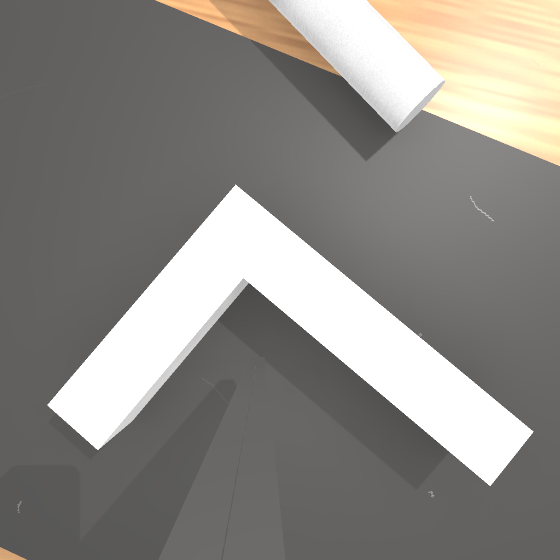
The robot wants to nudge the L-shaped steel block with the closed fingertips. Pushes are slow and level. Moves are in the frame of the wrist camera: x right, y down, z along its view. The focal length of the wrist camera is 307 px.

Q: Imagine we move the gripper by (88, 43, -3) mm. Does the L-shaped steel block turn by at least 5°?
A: No.
